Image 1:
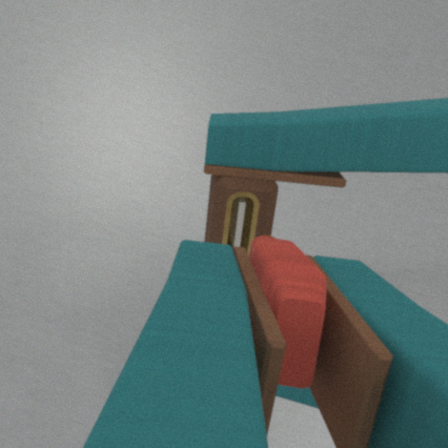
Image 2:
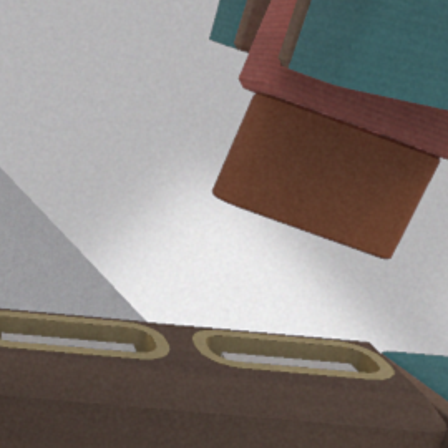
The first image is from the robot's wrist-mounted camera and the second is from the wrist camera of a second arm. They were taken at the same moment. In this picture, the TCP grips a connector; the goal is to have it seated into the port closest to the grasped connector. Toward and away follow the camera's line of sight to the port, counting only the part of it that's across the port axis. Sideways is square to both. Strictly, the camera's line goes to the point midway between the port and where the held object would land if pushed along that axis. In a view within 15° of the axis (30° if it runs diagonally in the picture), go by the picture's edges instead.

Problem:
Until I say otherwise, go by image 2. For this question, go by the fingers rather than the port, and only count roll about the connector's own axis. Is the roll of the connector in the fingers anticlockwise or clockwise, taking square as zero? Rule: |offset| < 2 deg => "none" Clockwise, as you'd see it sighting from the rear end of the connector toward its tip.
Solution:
none

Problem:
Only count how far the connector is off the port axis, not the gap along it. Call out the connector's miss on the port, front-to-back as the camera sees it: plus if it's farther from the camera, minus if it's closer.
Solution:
-5 mm

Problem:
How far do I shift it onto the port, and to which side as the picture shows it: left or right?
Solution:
2 mm to the right

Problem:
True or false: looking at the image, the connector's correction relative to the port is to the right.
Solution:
True

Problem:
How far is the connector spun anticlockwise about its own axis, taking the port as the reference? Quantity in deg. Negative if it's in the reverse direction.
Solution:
-3

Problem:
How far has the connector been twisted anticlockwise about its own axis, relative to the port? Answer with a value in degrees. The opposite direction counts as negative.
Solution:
-3

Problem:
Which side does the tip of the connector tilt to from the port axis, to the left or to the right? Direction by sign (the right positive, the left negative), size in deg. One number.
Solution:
-10

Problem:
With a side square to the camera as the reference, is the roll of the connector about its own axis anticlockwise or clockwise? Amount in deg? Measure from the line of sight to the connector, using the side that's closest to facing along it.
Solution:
24 deg anticlockwise

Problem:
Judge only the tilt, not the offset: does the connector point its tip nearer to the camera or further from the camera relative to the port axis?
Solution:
nearer

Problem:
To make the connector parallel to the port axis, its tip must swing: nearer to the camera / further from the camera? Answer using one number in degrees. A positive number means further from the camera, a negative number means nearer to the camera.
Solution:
10
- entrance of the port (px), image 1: [239, 227]
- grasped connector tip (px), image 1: [262, 270]
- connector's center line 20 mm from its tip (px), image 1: [276, 300]
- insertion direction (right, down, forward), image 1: [0.01, -0.35, 0.94]
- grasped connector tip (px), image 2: [299, 227]
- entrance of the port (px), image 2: [291, 354]
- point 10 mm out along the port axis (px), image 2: [318, 251]
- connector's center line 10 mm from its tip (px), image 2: [354, 108]
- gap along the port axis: 13 mm
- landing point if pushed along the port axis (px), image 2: [262, 369]
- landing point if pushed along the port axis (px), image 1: [252, 243]

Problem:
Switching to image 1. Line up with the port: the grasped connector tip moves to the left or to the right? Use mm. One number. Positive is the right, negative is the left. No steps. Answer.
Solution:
-2
